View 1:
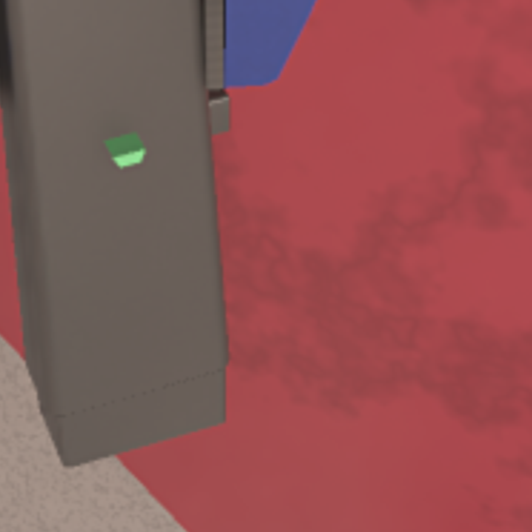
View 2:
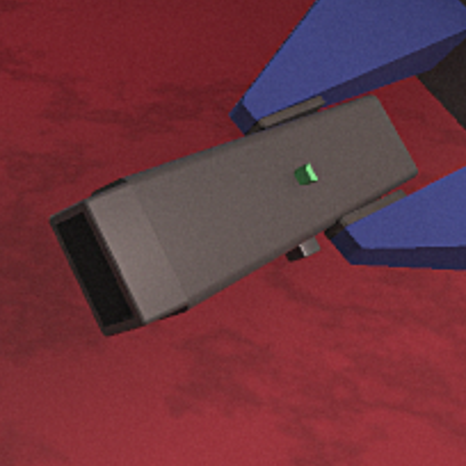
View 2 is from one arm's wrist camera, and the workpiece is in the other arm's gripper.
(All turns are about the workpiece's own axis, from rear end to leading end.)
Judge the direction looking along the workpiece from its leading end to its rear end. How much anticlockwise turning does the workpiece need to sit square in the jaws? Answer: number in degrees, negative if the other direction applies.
16

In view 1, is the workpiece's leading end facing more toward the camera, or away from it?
away

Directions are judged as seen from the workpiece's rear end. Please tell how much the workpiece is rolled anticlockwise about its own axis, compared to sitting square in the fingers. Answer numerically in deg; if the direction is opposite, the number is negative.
16
